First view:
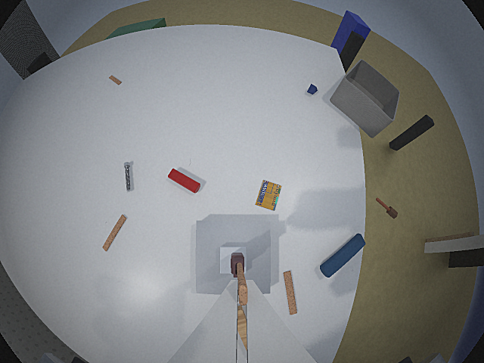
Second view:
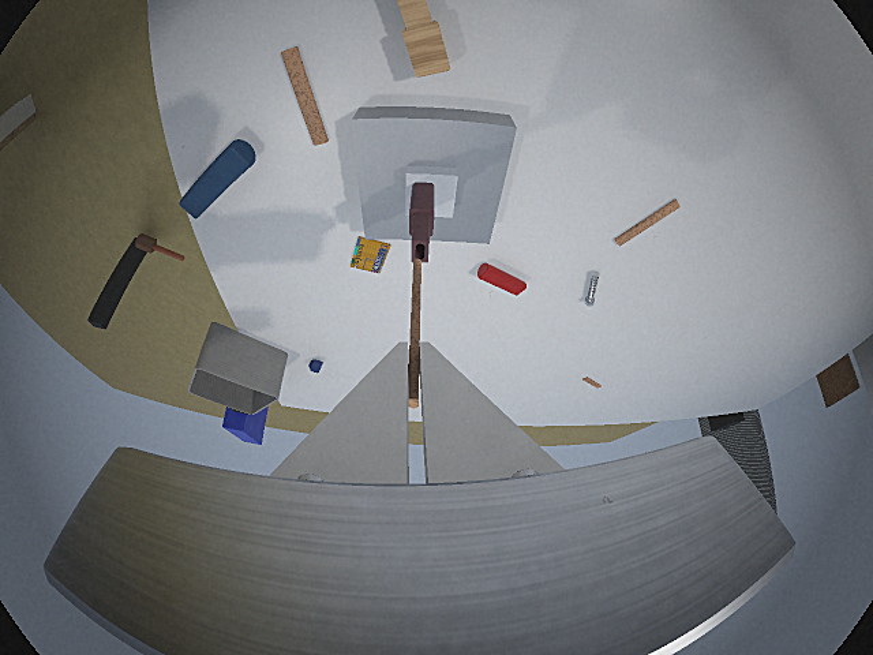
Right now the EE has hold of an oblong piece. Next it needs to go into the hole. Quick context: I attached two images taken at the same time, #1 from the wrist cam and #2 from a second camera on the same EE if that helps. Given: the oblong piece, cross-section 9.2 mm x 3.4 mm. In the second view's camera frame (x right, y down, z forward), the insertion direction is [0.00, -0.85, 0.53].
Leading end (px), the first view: (239, 268)
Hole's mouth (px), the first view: (238, 269)
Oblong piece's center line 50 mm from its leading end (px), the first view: (242, 289)
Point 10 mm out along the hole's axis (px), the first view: (238, 271)
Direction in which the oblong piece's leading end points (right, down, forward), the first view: [-0.04, 0.29, 0.96]
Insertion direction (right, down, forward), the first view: [-0.05, 0.29, 0.96]
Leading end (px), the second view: (417, 265)
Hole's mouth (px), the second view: (420, 252)
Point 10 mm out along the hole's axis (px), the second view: (419, 270)
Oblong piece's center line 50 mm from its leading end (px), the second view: (413, 379)
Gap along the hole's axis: 0.0062 m
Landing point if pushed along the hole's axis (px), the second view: (418, 255)
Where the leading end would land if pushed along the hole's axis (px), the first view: (239, 267)
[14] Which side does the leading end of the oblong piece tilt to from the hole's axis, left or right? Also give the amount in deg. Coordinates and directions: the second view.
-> 0°
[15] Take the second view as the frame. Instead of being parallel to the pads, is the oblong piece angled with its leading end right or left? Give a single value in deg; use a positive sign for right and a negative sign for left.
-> 2
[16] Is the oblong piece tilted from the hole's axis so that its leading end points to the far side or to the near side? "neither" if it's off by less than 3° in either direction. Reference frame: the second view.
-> neither
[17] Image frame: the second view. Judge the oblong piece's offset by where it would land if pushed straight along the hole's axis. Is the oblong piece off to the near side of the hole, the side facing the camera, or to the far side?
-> far
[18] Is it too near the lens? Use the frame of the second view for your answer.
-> No
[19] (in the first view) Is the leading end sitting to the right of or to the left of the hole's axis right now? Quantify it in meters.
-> Right, 0.0008 m
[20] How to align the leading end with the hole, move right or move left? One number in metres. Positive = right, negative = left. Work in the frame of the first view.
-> -0.0008
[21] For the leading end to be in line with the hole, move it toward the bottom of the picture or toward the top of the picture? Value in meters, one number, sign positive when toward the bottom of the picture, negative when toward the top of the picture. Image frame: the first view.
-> 0.0017
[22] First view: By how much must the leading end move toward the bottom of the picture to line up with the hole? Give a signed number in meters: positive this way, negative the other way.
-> 0.0017
